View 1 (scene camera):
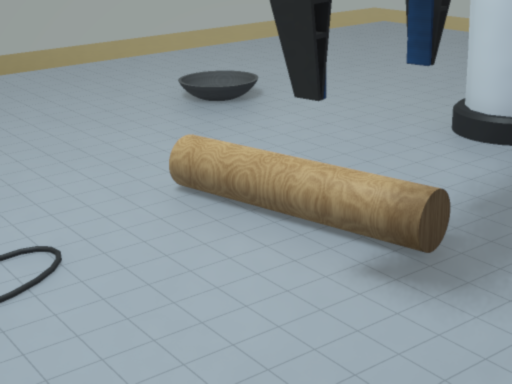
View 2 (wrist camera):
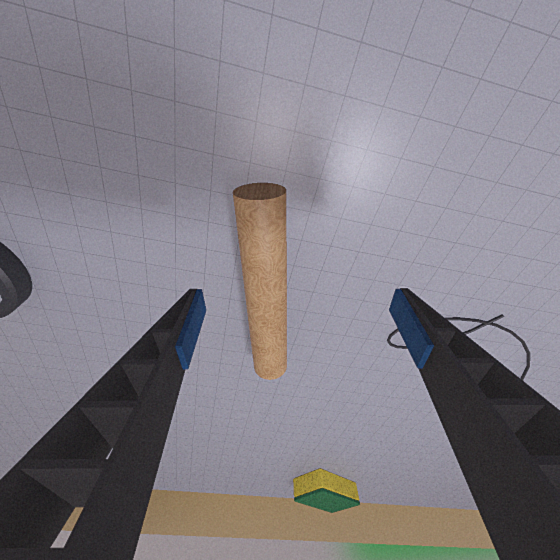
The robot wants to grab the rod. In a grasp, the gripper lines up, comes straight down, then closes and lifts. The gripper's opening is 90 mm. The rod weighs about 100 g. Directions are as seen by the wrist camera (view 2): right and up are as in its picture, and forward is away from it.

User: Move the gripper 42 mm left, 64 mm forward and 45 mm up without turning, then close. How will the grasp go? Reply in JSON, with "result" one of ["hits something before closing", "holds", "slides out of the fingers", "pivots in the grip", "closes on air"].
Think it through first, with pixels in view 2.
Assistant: Open fingertips: [171, 229] and [296, 229]
Their height above the table: 13 mm
Way in: clear.
The fingers overlap it by 22 mm from their tips.
Width at the pads: 35 mm
Once gripped, the pads press on it about 5° from head-on.
Weight: about 100 g
Center of mass: [266, 298], 61 mm horizontally from the middle of where it's gripped
The pads can hold that.
Answer: {"result": "holds"}

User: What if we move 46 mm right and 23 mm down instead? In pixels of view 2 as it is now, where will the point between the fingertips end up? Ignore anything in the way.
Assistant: [394, 346]

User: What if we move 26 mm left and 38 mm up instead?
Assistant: [244, 220]
